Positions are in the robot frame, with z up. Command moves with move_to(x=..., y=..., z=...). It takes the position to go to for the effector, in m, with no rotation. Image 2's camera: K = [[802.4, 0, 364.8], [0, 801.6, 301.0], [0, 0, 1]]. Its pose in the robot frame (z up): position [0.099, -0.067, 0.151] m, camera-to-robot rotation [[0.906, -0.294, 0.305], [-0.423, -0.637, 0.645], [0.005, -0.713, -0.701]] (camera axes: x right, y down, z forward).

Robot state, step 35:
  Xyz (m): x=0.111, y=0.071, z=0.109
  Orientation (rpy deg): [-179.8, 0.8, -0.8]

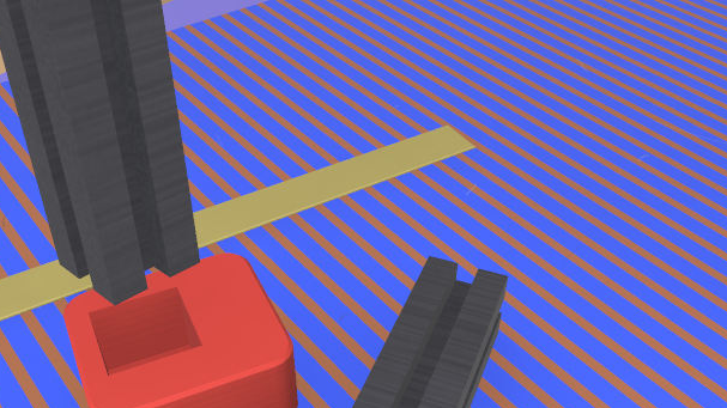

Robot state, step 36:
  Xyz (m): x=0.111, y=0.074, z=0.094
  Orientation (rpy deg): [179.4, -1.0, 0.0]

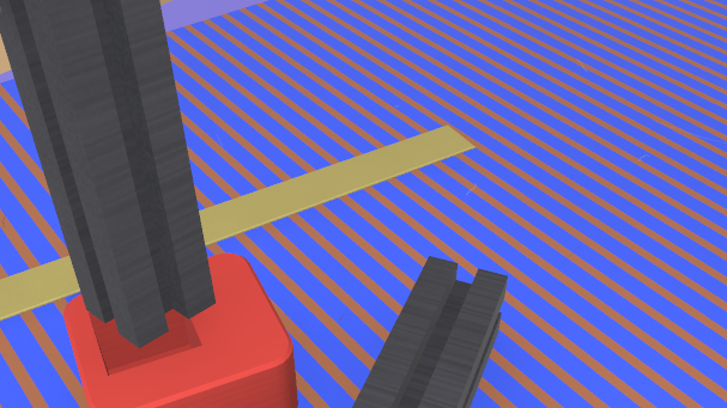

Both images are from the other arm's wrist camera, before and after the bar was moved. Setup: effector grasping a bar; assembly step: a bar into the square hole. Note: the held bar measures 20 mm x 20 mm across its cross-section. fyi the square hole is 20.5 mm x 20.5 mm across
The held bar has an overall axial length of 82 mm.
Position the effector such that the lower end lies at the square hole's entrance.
move_to(x=0.108, y=0.074, z=0.088)
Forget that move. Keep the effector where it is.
move_to(x=0.111, y=0.074, z=0.094)
